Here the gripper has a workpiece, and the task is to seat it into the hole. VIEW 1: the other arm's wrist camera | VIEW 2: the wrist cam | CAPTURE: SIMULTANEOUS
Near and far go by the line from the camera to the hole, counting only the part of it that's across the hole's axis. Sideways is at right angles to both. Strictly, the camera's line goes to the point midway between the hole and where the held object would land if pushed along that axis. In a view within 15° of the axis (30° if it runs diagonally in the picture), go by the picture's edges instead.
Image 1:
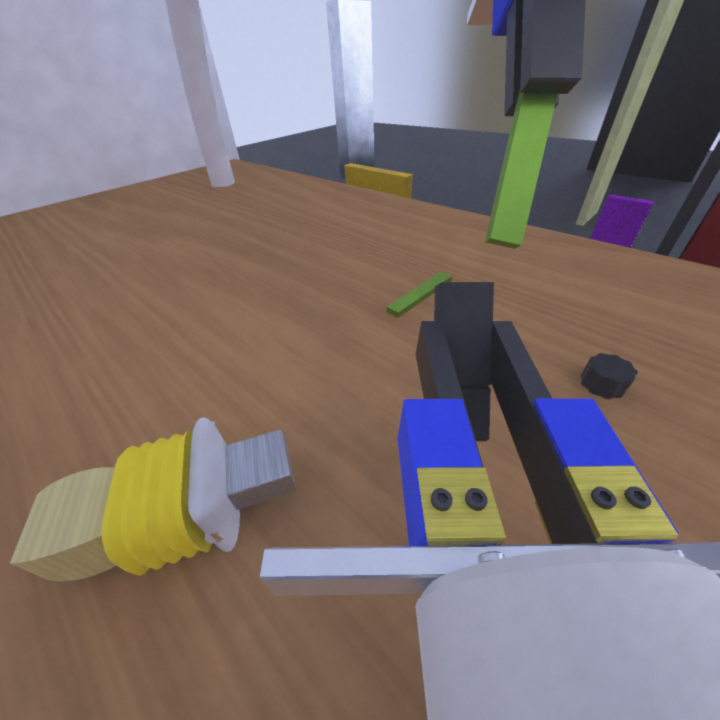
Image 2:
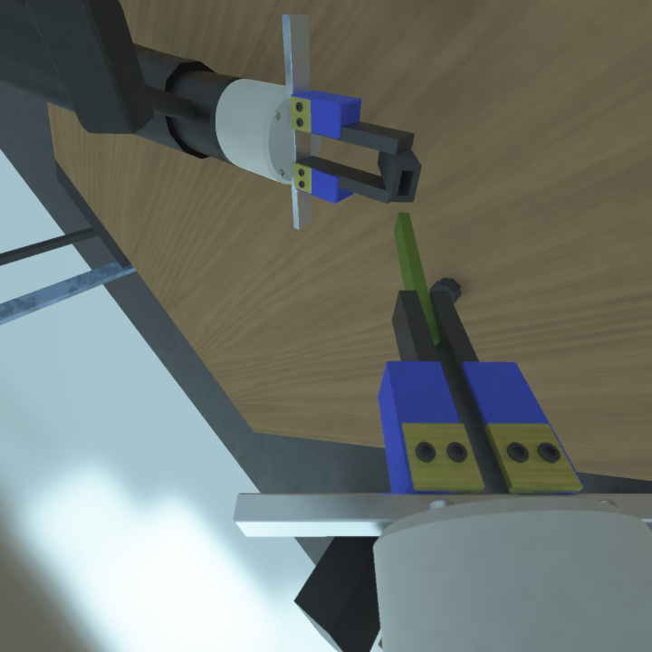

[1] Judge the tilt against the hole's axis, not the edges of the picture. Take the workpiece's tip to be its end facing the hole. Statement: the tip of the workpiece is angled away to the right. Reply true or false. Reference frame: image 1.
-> false
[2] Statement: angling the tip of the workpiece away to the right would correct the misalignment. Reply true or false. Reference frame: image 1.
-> true
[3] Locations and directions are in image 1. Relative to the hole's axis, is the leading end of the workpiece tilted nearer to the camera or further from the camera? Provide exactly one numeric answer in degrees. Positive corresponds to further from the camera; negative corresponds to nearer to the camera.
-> -4.9
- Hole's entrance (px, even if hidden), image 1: [463, 284]
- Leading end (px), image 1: [502, 243]
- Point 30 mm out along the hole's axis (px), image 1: [464, 205]
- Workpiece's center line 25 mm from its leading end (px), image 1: [518, 177]
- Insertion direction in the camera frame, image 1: [0.00, 1.00, 0.08]
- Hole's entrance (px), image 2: [405, 184]
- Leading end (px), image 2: [401, 222]
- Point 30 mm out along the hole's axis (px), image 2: [417, 208]
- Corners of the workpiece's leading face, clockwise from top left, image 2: [398, 212], [409, 212], [403, 231], [393, 231]
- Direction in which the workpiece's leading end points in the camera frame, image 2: [-0.01, -0.84, 0.54]
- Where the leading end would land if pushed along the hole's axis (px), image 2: [396, 209]
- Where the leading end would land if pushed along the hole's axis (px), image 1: [501, 283]
